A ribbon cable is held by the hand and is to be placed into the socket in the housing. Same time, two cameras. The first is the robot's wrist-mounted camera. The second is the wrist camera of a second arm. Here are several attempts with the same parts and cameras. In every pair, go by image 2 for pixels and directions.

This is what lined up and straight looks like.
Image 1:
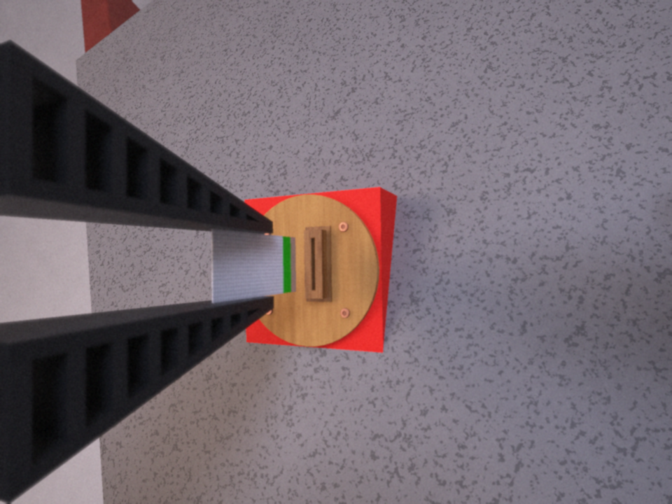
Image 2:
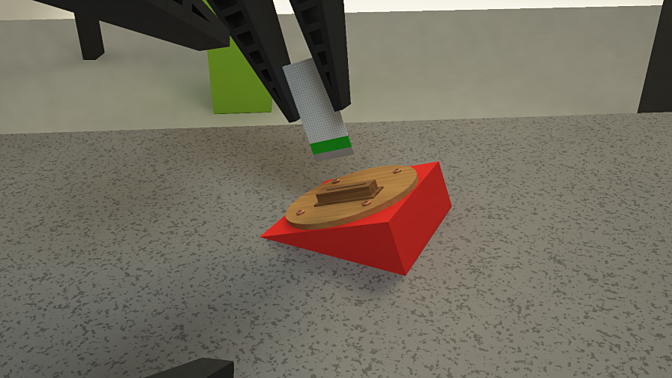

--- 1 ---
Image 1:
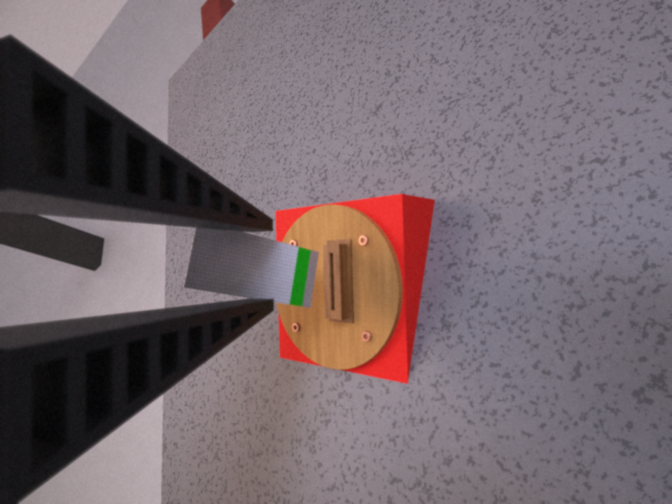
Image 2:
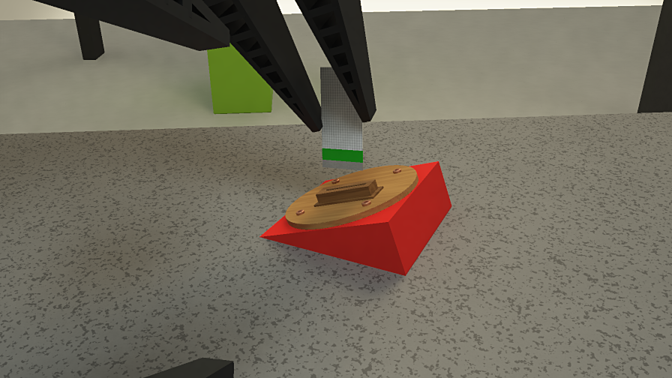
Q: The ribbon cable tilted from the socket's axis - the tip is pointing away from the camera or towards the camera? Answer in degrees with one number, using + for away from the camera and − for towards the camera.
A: -2
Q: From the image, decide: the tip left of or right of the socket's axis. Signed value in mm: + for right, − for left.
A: 2
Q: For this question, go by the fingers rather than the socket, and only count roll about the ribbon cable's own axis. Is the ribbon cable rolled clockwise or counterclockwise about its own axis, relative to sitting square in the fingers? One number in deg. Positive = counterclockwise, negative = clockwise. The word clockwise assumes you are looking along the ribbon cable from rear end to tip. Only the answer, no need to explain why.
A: 1
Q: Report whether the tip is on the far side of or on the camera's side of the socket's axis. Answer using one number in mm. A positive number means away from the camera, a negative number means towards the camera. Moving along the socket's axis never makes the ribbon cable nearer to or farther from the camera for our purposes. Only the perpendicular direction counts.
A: 0
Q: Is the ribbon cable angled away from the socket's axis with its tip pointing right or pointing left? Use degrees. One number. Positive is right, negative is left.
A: -18
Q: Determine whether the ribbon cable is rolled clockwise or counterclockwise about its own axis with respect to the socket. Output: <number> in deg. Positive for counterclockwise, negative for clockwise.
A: 0
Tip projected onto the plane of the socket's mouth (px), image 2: [348, 185]
